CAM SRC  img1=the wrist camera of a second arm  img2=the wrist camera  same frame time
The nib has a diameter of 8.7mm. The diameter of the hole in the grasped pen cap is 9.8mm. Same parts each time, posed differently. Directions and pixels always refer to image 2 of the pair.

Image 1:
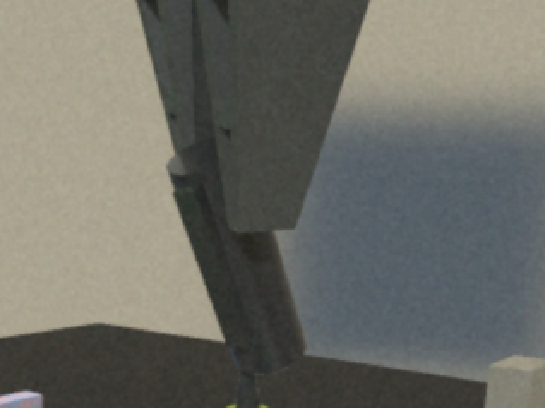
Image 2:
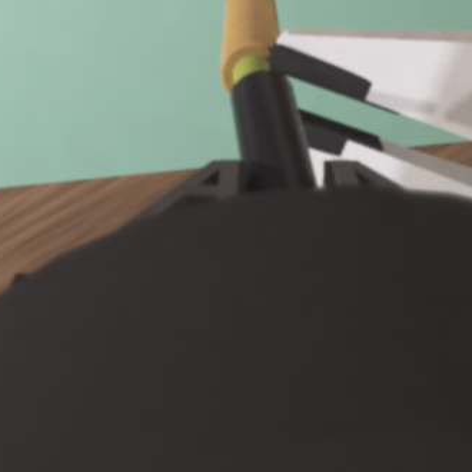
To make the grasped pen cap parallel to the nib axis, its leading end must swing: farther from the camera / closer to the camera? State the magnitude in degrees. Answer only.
20.7° farther
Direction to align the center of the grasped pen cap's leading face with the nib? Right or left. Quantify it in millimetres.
1.5 mm left
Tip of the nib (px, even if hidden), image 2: (254, 105)

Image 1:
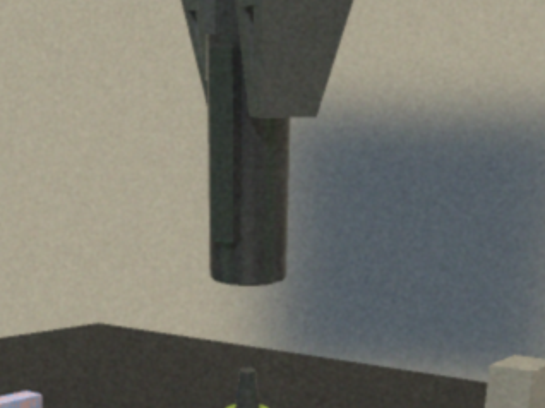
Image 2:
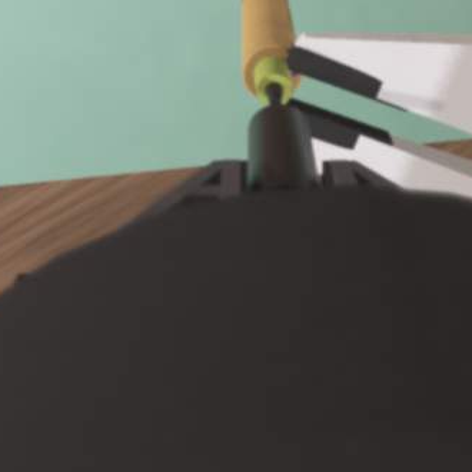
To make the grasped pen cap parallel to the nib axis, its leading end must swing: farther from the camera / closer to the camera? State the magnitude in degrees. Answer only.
0.0°
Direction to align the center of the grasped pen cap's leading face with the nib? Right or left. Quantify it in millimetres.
0.0 mm
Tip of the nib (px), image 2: (275, 103)

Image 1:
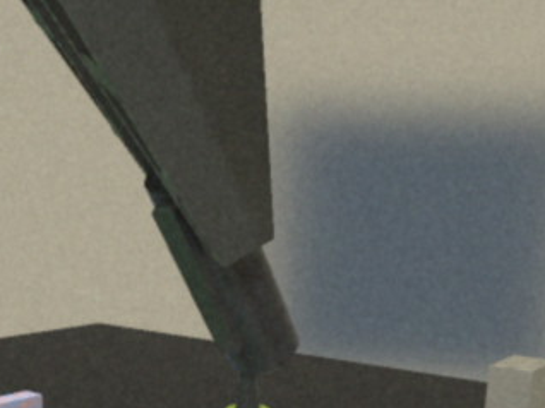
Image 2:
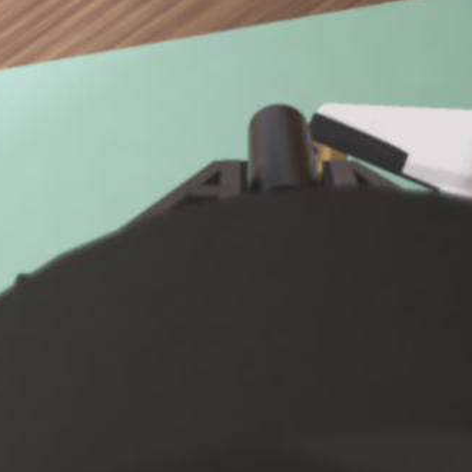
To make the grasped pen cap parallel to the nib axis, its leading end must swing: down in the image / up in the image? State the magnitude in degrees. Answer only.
26.4° down
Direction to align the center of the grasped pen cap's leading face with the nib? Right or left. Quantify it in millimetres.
0.1 mm right
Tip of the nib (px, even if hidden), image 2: (281, 148)

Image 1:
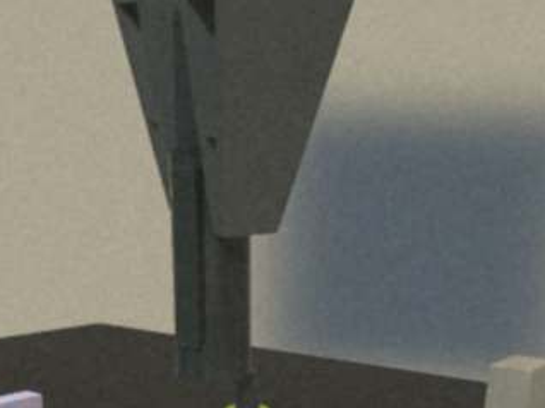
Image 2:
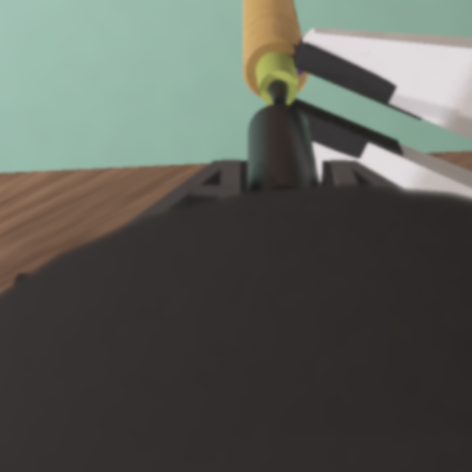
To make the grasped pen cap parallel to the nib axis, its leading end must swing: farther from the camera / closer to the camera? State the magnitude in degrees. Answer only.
0.1° farther
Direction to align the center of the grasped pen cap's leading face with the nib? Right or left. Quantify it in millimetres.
0.9 mm right
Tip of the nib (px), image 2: (279, 102)
